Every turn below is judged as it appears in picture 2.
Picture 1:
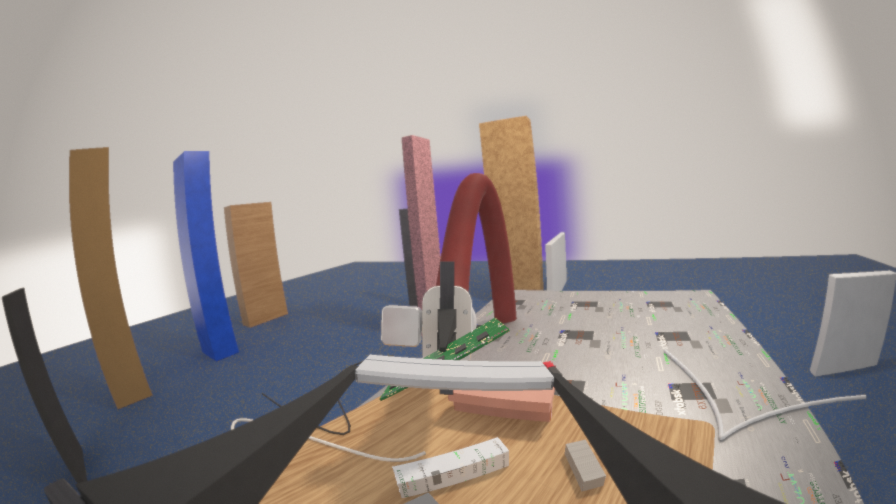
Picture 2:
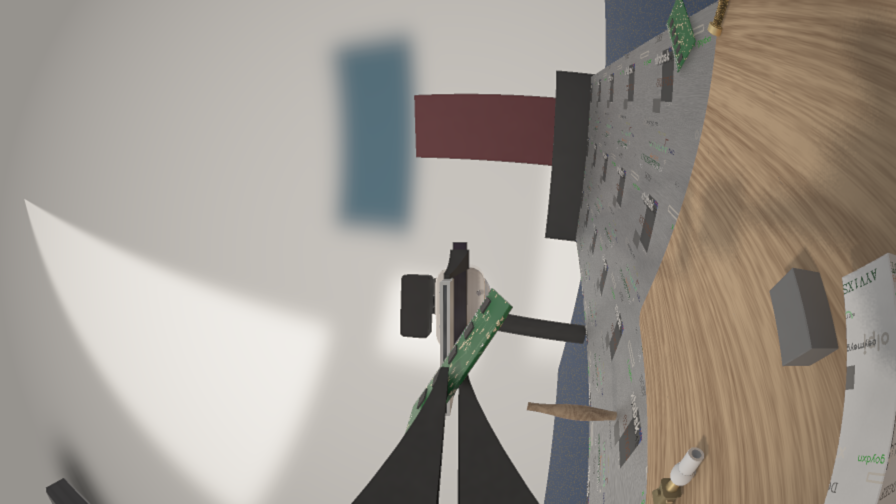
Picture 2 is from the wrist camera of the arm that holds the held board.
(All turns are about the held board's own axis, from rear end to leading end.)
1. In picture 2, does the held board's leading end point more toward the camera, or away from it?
away
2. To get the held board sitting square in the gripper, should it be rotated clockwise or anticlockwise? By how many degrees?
anticlockwise, 30°
